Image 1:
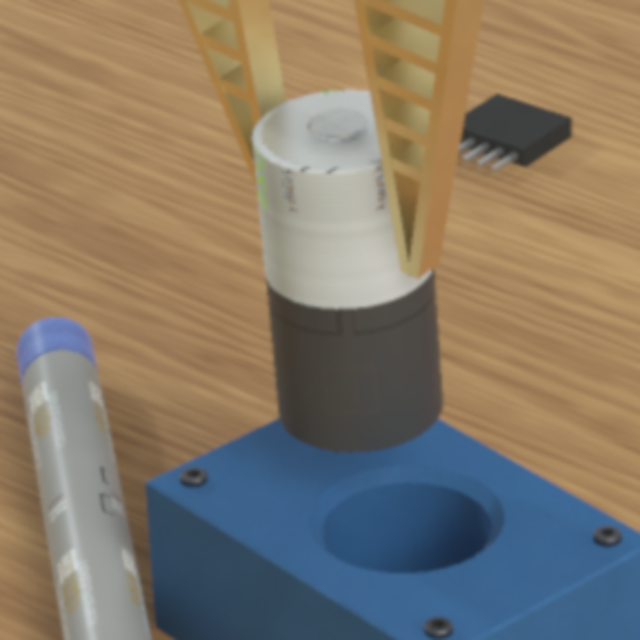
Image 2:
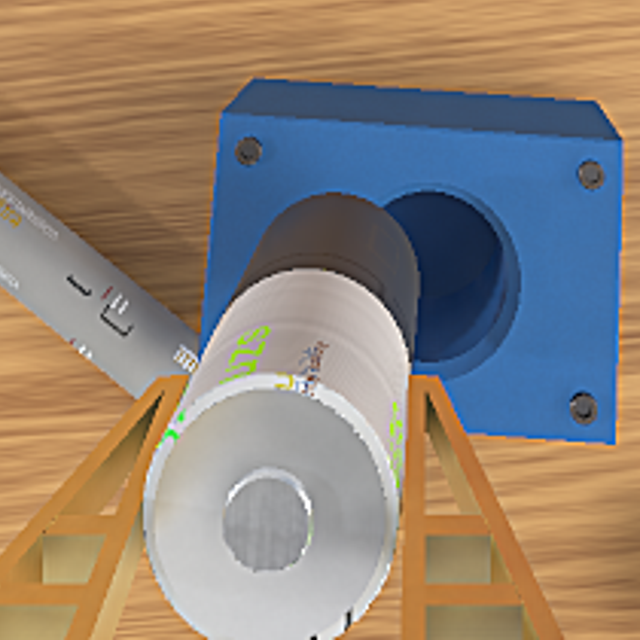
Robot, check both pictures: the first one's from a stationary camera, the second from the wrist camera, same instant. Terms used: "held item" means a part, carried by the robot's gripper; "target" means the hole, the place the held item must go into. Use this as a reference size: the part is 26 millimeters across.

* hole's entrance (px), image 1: [406, 518]
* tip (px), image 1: [361, 409]
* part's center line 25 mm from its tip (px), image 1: [350, 272]
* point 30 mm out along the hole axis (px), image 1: [402, 353]
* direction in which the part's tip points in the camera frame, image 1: [0.04, 0.85, 0.53]
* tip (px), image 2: [334, 280]
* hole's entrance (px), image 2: [428, 280]
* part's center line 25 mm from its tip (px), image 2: [308, 373]
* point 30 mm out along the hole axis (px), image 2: [425, 377]
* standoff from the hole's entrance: 11.9 mm
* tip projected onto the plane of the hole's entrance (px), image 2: [342, 249]
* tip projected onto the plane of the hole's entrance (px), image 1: [363, 472]
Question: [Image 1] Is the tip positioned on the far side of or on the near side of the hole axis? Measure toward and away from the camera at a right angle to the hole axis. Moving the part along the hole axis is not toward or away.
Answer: far side
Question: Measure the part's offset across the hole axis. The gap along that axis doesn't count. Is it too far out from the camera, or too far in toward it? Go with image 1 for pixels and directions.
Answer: Too far out from the camera, 13.5 mm.
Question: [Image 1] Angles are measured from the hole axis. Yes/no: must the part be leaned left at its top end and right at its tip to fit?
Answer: no
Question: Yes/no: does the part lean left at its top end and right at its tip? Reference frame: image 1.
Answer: yes
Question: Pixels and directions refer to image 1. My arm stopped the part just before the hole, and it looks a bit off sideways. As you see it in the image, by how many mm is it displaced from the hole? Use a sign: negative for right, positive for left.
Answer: +6.6 mm
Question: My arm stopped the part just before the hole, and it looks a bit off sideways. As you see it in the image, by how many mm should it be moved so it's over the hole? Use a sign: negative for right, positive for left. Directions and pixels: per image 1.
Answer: -6.6 mm
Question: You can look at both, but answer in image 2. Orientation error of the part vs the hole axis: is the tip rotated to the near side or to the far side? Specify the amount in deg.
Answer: near side, 2 deg
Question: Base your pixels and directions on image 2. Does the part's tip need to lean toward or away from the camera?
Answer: It needs to lean away from the camera.
